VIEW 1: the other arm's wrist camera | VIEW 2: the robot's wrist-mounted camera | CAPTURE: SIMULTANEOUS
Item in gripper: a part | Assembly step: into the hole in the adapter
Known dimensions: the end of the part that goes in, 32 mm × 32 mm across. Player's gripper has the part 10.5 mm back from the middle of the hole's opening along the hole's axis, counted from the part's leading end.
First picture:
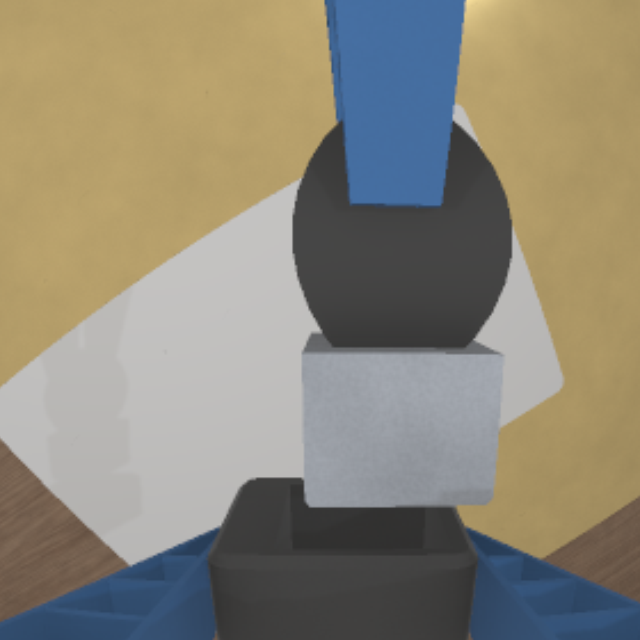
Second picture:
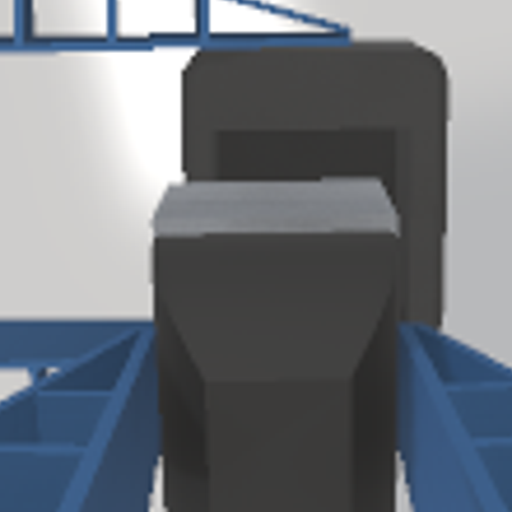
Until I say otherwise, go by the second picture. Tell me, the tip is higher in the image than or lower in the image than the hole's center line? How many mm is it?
lower, 5.7 mm
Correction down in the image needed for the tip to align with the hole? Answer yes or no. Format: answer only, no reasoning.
no
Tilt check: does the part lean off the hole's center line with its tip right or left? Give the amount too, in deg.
0°
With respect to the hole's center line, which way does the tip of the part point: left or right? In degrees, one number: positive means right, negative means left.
0
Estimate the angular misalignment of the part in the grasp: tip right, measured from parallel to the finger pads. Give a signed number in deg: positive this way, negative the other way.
0
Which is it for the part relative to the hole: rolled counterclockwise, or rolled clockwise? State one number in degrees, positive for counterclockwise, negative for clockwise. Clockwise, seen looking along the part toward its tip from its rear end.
1
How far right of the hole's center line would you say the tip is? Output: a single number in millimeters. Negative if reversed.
-5.7
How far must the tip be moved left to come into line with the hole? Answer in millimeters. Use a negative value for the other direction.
-5.7
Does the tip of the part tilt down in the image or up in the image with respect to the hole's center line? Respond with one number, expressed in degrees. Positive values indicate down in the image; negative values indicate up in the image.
0
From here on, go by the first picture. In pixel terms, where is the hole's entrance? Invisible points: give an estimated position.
(360, 512)
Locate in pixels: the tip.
(391, 475)
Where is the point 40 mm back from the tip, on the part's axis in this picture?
(395, 265)
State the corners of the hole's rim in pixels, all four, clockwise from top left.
(289, 484), (427, 484), (451, 547), (274, 548)
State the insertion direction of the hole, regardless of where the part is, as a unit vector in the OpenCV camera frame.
[0.00, 0.96, 0.28]
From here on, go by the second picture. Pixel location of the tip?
(275, 280)
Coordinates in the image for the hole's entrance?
(310, 228)
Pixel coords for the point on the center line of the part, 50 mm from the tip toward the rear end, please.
(278, 401)
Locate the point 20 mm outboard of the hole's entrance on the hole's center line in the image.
(315, 260)
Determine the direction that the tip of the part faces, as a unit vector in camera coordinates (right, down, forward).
[-0.01, -0.11, 0.99]
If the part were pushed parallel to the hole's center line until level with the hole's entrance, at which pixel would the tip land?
(275, 262)
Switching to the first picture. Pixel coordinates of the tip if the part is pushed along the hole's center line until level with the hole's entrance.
(389, 524)
